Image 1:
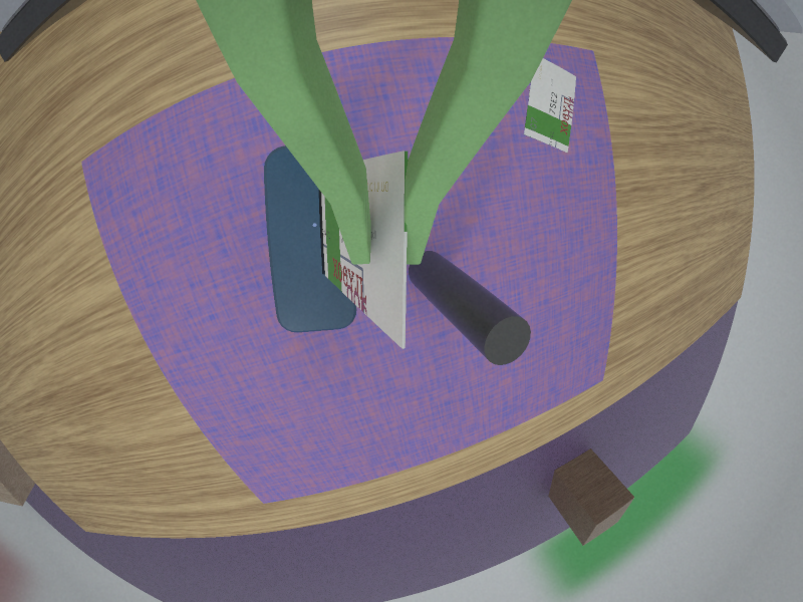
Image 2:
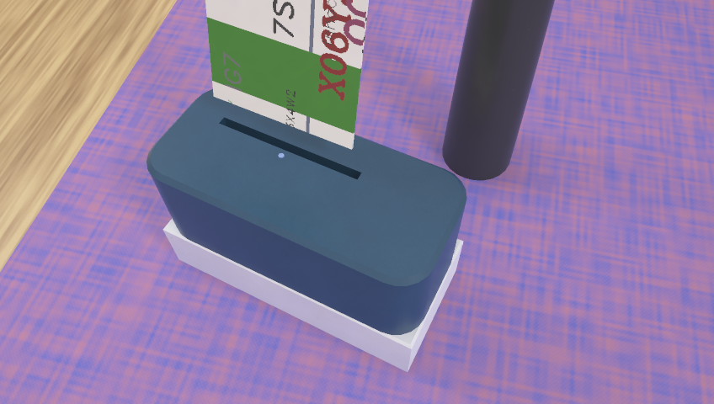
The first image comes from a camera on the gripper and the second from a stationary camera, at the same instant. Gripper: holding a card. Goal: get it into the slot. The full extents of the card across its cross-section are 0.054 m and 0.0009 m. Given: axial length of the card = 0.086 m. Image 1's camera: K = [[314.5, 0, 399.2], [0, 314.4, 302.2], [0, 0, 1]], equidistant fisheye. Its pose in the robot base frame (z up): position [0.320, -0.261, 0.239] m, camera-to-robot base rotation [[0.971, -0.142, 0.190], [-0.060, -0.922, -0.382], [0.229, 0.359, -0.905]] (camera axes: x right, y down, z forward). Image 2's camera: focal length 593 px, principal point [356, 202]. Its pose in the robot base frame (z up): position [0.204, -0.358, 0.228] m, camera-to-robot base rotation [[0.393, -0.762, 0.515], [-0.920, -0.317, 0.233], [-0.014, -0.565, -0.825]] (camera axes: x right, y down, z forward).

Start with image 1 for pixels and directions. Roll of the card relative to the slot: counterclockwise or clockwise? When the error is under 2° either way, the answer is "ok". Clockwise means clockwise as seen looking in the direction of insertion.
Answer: ok
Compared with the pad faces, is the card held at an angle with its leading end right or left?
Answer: left
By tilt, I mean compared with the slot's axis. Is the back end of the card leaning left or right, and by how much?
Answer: Right, 14°
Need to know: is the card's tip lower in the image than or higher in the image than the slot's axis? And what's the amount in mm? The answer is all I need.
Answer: higher, 1.5 mm
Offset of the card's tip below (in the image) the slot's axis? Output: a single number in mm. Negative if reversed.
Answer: -1.5
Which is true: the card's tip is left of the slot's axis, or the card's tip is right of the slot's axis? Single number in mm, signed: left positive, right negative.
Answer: -0.4
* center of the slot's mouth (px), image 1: [322, 224]
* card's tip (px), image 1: [323, 224]
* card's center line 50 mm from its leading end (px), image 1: [357, 237]
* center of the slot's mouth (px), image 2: [288, 147]
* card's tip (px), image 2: [280, 121]
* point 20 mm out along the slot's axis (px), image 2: [281, 107]
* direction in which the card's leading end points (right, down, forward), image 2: [-0.09, 0.73, 0.67]
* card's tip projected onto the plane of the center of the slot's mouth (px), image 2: [284, 144]
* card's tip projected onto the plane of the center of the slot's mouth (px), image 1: [323, 221]
